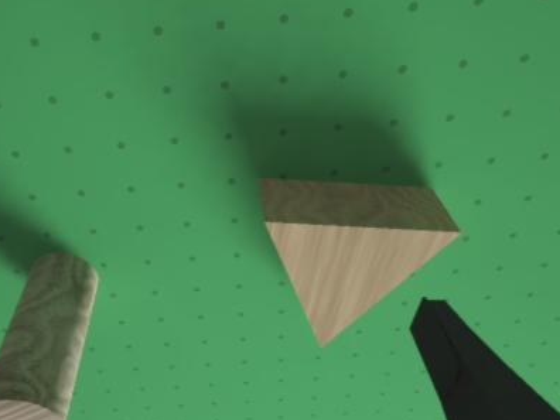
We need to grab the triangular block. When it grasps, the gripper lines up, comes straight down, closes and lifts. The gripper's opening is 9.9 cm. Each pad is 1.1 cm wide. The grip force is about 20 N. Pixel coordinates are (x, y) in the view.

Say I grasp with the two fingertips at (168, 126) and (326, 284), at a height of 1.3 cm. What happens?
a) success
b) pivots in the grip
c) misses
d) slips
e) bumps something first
e
